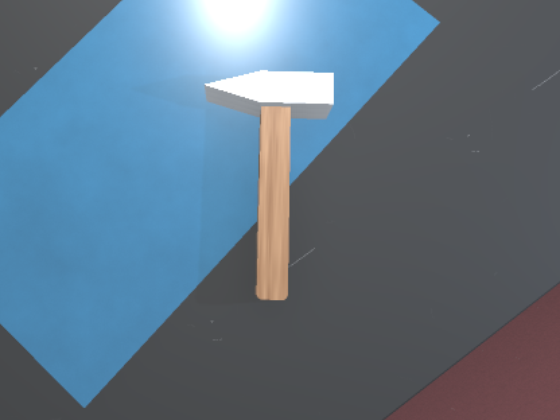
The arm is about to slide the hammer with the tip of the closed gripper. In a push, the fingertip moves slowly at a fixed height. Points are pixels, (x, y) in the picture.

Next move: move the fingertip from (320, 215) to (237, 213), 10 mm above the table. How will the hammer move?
It slides, and turns clockwise by about 25° (seen from above).
